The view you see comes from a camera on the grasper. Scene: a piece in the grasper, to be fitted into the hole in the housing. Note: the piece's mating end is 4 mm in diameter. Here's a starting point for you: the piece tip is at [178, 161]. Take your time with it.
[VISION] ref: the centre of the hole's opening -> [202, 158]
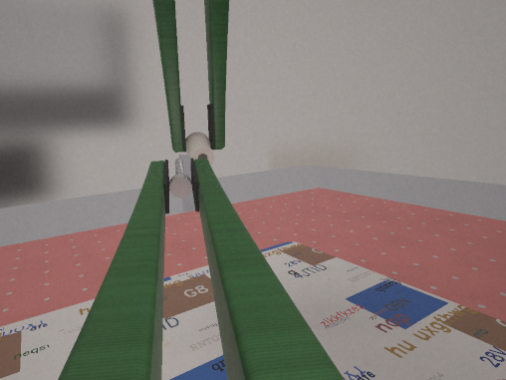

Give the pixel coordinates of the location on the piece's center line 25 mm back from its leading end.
[180, 183]
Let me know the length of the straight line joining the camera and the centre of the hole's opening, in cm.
16.2 cm
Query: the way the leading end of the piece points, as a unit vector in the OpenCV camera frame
[-0.08, -0.39, 0.92]
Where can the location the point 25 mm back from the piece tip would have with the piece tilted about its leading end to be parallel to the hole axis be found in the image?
[183, 183]
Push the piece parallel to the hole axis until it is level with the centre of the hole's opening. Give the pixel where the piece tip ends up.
[178, 157]
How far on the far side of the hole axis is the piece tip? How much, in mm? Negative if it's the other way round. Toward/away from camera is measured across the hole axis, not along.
-4.7
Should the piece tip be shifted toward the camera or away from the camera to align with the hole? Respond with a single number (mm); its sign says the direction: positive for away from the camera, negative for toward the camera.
4.7
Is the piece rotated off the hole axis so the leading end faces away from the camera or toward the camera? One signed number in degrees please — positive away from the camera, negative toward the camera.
1
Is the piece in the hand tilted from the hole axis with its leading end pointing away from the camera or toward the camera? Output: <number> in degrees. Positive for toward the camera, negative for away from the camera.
-1
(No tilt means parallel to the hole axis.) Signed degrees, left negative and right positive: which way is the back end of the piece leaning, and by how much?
-3°
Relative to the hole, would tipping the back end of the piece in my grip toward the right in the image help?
Yes
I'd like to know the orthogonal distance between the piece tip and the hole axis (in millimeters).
12.8 mm
